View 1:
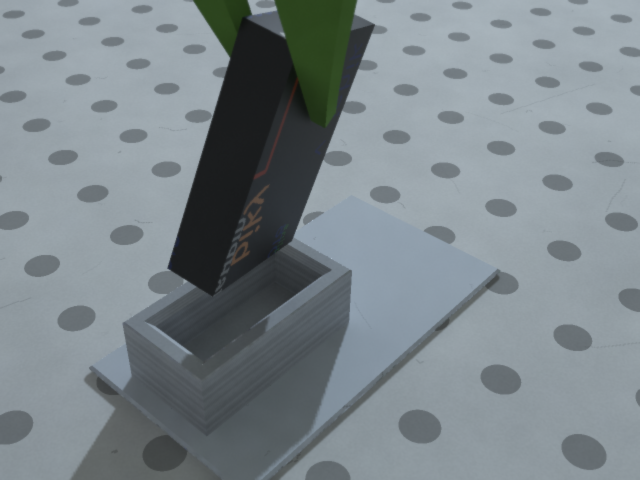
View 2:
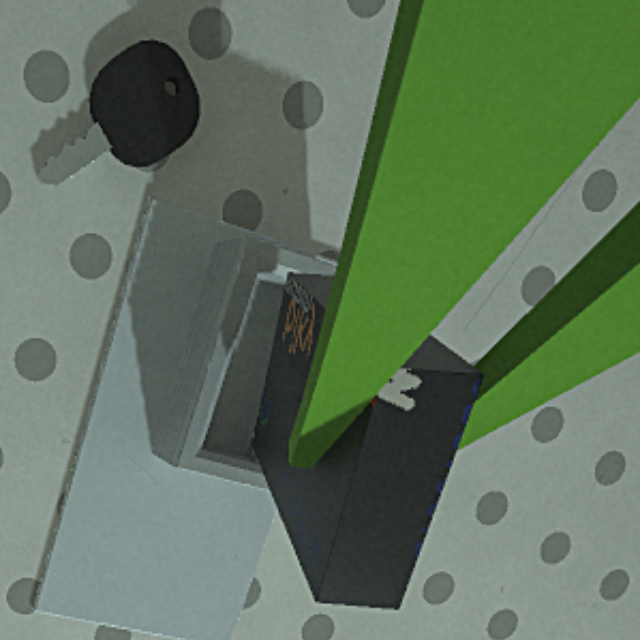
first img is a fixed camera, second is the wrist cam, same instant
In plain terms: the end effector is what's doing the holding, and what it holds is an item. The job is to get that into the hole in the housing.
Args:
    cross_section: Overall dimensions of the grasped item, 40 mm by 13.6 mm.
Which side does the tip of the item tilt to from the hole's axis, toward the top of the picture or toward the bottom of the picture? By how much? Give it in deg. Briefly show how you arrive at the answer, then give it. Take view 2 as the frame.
Tip at [298, 365]
50 mm back along its center line: [365, 460]
If it were straight, that would be at [448, 388]
The difference has a component of 85.7 px toward the bottom of the picture
At about 6.27 px/mm, that's 85.7 / 6.27 = 13.7 mm
Its back end leans asin(13.7 / 50) = 16° that way, so its tip points toward the top of the picture
=> Up, 16 deg

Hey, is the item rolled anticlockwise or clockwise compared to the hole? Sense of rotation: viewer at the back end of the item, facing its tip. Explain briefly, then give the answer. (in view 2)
Across its tip, its midline runs from [268, 363] to [329, 368]
Matched to the hole, that would run from [270, 357] to [326, 374]
So it's rolled about 13° anticlockwise
=> Anticlockwise

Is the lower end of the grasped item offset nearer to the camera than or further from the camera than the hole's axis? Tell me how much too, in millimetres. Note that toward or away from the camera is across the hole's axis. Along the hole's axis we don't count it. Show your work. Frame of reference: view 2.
View 2: tip at [298, 365], hole at [266, 372]
View 1: tip at [233, 254], hole at [241, 294]
Let g be the gap along the axis, d the offset away from view 2's camera, and s the offset downward in view 2
s ≈ -2.6 mm
In view 2 it looks 6.6 mm out along the axis: 0.44 g + 0.9 d + 0.01 s = 6.6
In view 1 it looks 10.5 mm out along the axis: 0.75 g + 0.44 d + 0.5 s = 10.5
Solving: g = 16.0 mm, d = -0.5 mm
=> Nearer, 0.5 mm

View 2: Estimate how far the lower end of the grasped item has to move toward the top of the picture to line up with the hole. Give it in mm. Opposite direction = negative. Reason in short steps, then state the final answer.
Tip at [298, 365], hole at [266, 372]
Gap along the axis ≈ 15.9 mm
Pushed straight in, it lands at [267, 361]
Its miss has a component of 10.8 px toward the top of the picture
Scale that way ≈ 4.2 px/mm
Offset = 10.8 / 4.2 = 2.6 mm
=> -2.6

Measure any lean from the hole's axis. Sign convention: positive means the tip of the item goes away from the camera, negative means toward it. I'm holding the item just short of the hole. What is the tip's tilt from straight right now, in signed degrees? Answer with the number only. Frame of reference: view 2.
11

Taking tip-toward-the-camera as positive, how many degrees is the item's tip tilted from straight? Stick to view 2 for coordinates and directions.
-11 degrees

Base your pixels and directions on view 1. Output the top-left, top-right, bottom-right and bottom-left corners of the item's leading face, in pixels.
[167, 268], [251, 217], [291, 241], [213, 297]

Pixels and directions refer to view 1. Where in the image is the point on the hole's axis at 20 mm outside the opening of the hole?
[238, 236]

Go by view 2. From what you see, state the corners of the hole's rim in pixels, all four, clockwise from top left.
[262, 268], [330, 291], [269, 467], [204, 450]

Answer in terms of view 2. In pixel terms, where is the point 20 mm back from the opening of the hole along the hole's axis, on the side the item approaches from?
[306, 379]

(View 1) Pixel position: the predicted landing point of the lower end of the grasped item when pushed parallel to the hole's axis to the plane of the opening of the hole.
[236, 300]
